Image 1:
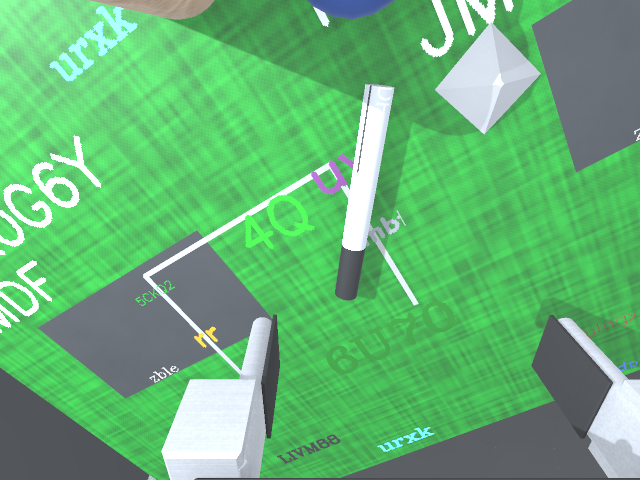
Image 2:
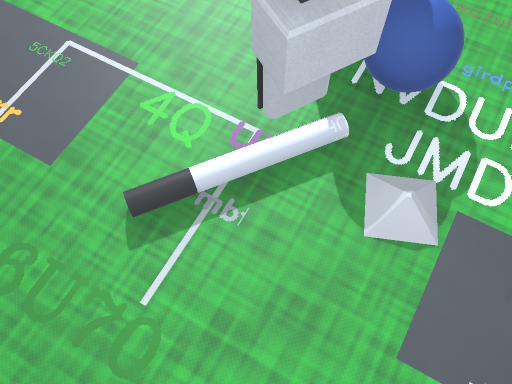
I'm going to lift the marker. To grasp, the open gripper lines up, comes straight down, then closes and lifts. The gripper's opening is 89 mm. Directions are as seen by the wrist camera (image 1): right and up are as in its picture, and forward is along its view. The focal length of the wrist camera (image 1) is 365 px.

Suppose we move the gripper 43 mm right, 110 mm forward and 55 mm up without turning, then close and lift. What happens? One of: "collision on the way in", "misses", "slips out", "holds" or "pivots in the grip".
collision on the way in

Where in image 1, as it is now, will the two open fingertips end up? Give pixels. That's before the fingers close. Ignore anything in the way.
[364, 207] and [502, 207]

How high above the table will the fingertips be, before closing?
7 mm

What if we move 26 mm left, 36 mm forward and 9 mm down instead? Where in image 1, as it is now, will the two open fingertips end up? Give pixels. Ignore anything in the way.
[227, 339] and [430, 339]

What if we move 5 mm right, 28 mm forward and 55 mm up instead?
[298, 189] and [511, 190]

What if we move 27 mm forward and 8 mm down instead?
[285, 341] and [500, 341]

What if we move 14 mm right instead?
[319, 340] and [580, 341]
